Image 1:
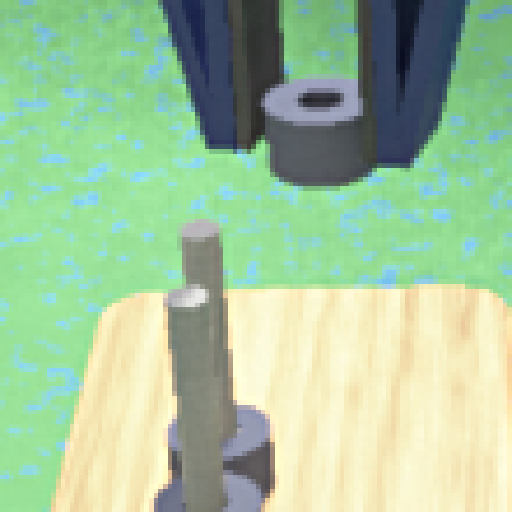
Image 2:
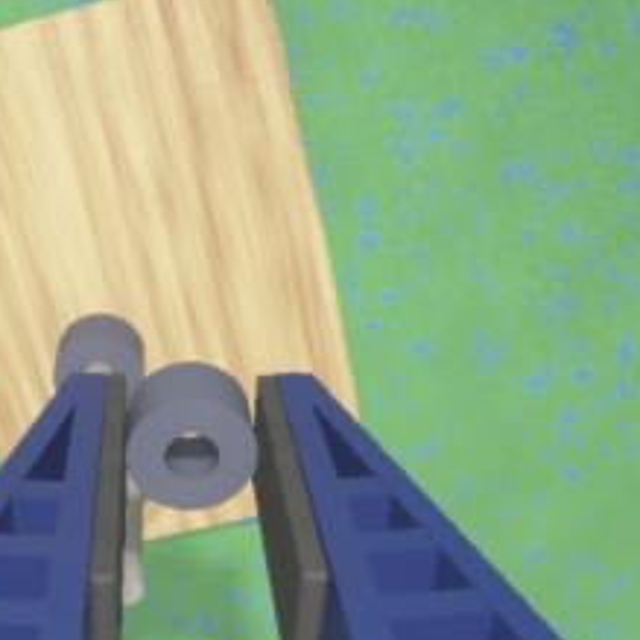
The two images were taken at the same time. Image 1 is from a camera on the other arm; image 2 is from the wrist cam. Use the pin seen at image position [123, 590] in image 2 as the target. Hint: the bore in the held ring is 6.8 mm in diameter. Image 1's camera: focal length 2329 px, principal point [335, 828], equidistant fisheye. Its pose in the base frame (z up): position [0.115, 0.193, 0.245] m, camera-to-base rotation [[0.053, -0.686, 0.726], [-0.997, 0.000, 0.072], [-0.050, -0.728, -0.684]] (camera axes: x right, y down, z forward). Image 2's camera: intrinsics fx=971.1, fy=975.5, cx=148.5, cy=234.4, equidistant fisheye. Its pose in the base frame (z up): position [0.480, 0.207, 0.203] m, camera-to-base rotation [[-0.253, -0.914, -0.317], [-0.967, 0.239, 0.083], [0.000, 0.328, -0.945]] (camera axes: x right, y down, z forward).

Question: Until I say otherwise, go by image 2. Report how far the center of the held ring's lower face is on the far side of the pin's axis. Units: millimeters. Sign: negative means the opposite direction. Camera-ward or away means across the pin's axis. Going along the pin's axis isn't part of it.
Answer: -33.4
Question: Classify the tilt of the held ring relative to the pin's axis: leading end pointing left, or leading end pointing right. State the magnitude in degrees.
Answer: right, 0.2 degrees
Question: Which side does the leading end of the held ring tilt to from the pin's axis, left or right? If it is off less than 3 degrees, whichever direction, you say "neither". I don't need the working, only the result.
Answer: neither
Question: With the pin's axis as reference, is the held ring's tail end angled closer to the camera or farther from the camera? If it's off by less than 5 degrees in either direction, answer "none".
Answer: none
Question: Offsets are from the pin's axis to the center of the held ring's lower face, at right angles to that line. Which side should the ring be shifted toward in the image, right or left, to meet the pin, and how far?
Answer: Left, 9.4 mm
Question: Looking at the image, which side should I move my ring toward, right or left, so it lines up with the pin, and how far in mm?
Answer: Left, 9.4 mm
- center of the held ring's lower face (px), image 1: [324, 164]
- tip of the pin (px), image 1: [185, 296]
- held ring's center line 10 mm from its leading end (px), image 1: [320, 102]
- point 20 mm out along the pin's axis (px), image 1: [172, 166]
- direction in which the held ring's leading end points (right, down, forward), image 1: [0.05, 0.73, 0.68]
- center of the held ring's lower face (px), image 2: [189, 415]
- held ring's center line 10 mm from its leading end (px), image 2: [191, 455]
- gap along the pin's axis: 4.4 mm
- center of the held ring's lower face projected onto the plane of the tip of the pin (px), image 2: [187, 399]
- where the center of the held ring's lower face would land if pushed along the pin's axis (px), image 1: [325, 190]
